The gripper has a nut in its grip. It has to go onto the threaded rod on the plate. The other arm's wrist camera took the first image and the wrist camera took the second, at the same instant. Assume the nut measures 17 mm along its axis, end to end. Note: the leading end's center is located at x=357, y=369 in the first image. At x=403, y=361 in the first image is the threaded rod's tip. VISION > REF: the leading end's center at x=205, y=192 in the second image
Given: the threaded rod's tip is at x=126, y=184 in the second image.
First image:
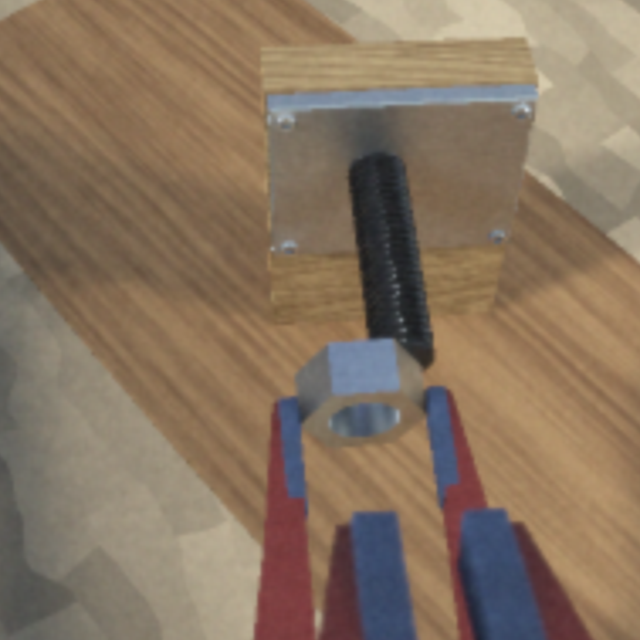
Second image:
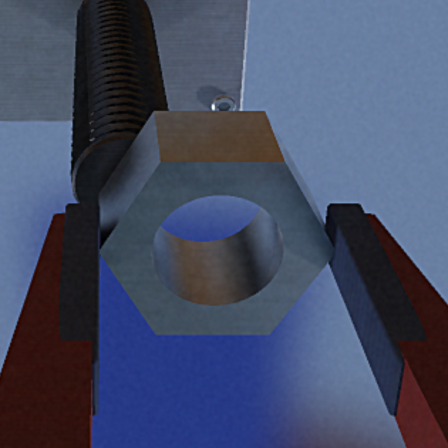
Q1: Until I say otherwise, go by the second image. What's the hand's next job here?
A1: Shift the nut 13.5 mm left and 2.6 mm towards the camera. Then guide it straight on.
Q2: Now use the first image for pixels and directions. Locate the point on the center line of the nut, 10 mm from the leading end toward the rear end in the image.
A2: x=361, y=399
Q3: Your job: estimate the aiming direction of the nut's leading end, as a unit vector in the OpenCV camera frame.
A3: [-0.07, -0.81, 0.58]
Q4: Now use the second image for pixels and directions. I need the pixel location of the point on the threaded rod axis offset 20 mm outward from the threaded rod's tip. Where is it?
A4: x=131, y=256
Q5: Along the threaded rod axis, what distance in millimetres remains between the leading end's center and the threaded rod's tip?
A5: 2.1 mm
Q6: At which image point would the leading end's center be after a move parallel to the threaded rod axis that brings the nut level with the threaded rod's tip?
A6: x=203, y=185
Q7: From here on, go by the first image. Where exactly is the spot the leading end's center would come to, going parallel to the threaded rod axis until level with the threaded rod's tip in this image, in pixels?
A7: x=357, y=363
